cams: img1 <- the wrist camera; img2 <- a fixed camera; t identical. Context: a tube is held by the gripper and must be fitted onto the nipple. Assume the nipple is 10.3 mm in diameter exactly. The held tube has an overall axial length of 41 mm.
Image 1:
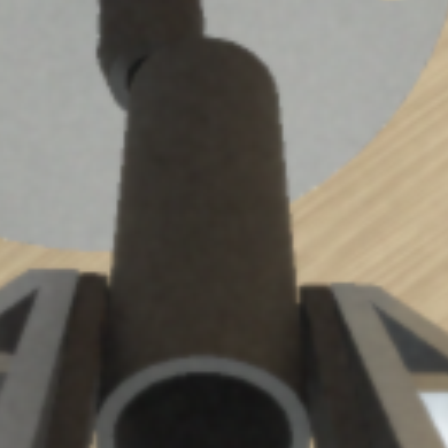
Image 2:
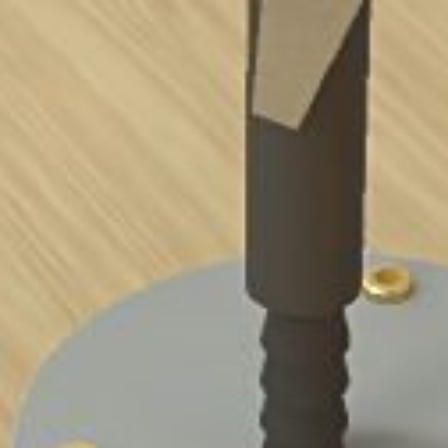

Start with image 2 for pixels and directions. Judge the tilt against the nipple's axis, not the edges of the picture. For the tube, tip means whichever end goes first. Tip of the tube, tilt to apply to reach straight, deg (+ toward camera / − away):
-3°
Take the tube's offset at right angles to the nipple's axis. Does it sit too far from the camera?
No.
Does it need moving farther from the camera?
Yes.
